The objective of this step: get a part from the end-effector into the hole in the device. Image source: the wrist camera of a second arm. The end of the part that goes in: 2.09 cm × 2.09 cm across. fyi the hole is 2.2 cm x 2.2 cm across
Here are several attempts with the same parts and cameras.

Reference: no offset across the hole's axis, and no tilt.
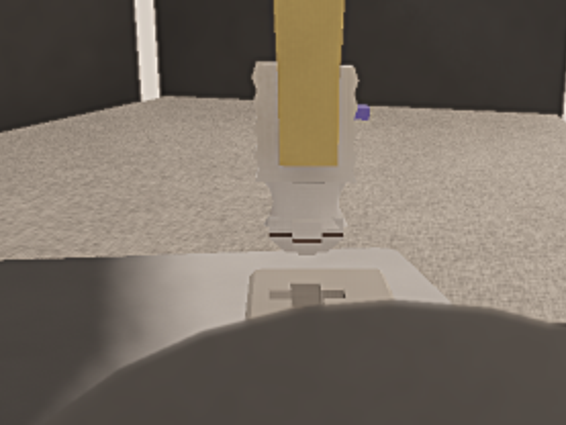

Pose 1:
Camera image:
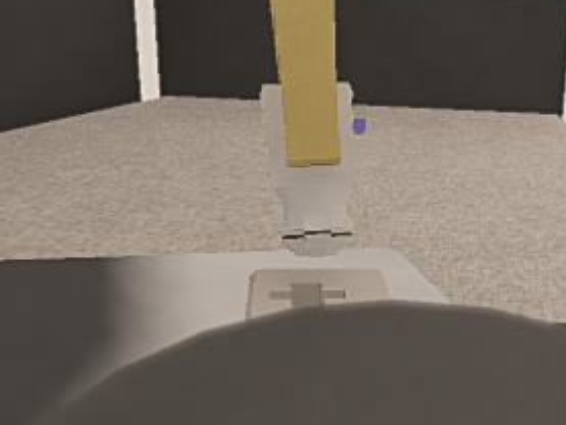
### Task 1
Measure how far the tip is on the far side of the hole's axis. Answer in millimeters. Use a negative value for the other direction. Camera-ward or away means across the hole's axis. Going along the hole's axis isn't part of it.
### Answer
11.9

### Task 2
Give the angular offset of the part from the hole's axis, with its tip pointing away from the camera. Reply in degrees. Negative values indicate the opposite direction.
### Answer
-22

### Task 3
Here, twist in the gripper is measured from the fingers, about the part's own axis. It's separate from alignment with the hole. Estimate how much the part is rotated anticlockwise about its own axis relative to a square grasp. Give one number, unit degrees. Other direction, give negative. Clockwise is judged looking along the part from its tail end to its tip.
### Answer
0
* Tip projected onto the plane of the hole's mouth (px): (318, 282)

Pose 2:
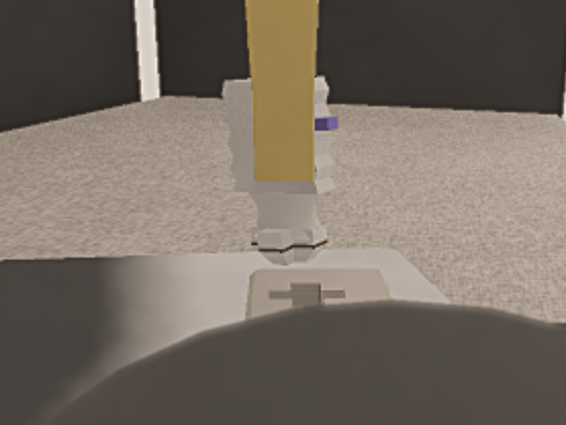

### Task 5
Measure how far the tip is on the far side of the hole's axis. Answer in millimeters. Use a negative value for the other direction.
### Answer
4.1

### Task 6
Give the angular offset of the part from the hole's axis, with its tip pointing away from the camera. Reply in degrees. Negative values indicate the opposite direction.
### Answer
-2

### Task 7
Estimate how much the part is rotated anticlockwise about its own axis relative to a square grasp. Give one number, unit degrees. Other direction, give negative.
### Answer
-31
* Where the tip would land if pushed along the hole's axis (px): (291, 289)

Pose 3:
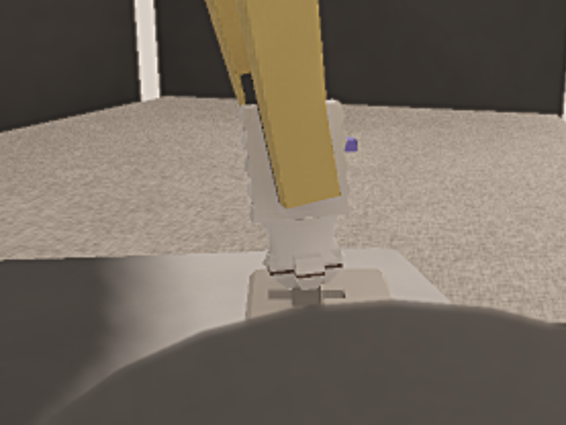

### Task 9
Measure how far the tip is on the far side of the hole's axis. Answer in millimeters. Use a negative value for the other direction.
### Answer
0.0

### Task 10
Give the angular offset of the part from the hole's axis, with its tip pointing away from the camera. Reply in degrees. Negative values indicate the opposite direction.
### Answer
0

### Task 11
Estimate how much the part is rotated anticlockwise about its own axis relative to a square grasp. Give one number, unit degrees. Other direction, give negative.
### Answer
-6
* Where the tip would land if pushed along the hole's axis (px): (306, 293)
